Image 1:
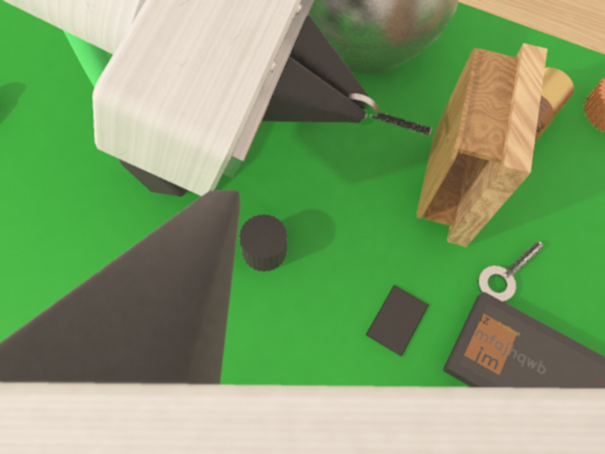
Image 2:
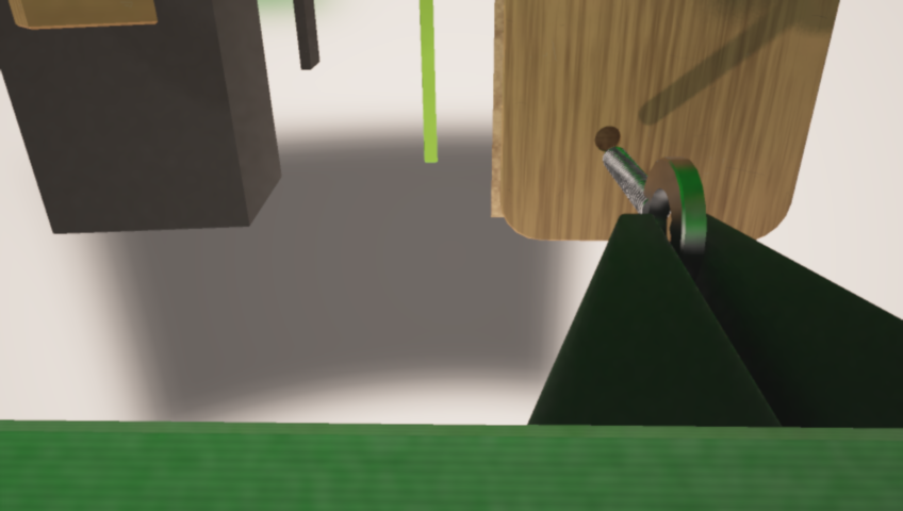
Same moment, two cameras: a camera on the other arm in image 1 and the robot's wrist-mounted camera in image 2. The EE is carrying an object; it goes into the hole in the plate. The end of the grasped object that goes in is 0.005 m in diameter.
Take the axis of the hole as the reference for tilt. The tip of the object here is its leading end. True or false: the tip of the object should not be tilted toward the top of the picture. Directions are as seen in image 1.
False

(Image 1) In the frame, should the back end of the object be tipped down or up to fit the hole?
down

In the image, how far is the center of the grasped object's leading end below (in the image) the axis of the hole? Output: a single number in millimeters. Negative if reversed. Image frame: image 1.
-0.9

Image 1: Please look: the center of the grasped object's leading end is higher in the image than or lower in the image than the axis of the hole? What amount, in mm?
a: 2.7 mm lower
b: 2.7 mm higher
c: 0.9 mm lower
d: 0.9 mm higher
d

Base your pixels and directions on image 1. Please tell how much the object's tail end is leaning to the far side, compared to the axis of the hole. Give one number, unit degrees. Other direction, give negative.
1

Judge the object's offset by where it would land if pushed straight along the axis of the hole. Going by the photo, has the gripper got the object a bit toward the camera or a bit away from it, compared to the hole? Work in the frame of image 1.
A bit toward the camera, 1.4 mm.

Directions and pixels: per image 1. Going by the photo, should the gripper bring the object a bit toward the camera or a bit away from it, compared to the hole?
A bit away from the camera, 1.4 mm.
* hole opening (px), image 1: [448, 138]
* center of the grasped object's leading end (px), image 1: [430, 131]
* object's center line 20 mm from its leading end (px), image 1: [390, 119]
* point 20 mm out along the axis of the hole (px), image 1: [407, 127]
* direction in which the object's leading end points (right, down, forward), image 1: [0.95, 0.31, -0.08]
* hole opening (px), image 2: [608, 139]
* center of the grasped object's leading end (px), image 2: [614, 157]
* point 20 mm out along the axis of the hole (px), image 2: [626, 164]
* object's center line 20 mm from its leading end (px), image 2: [640, 189]
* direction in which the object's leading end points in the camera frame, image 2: [0.03, -0.43, 0.90]
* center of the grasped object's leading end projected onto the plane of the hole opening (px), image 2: [607, 146]
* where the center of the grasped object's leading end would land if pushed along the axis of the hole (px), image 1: [449, 136]

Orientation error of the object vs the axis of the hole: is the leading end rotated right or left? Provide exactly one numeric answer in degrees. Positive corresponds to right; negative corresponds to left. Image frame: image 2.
-3
